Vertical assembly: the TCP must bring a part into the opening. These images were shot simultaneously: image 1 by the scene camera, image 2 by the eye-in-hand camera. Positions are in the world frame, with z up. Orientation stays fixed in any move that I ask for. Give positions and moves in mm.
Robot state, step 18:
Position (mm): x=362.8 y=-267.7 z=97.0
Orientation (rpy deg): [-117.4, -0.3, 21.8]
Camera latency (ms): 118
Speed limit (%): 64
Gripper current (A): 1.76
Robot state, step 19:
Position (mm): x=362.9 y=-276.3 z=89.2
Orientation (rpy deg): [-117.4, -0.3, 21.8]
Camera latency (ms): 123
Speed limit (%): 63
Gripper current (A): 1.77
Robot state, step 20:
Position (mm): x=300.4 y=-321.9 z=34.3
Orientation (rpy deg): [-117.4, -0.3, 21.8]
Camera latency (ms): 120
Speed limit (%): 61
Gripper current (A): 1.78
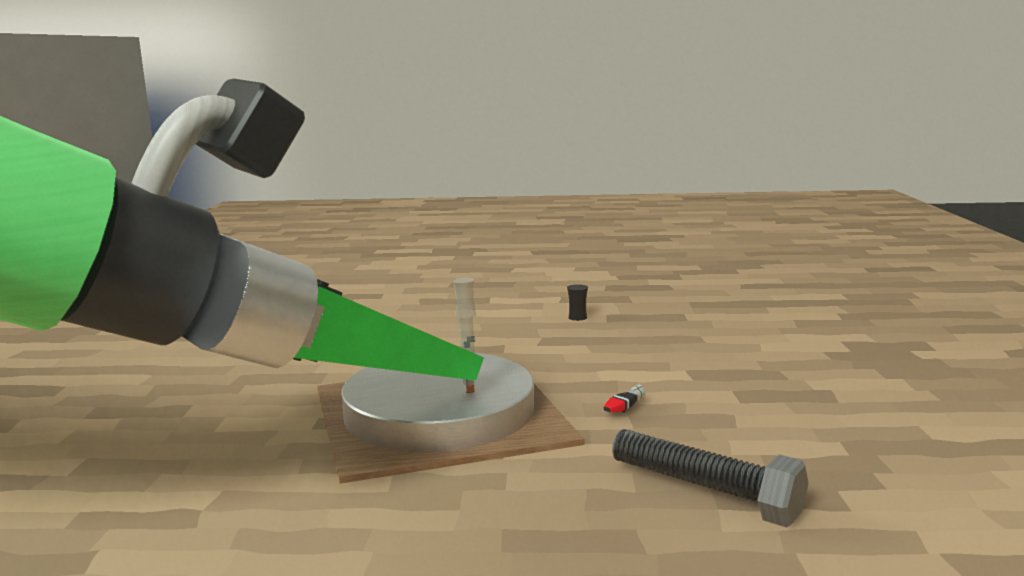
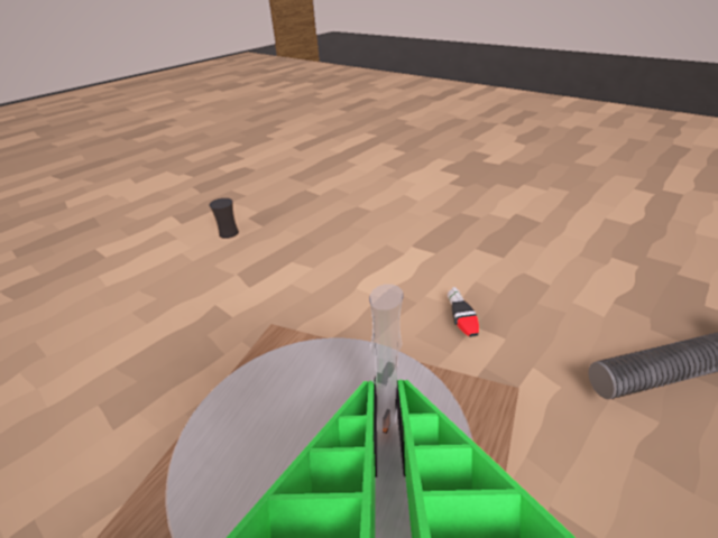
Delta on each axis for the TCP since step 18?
x=-62.4 y=-54.2 z=-62.7

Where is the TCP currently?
x=300.4 y=-321.9 z=34.3

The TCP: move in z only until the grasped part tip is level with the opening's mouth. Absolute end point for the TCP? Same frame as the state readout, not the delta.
x=300.4 y=-321.9 z=34.1
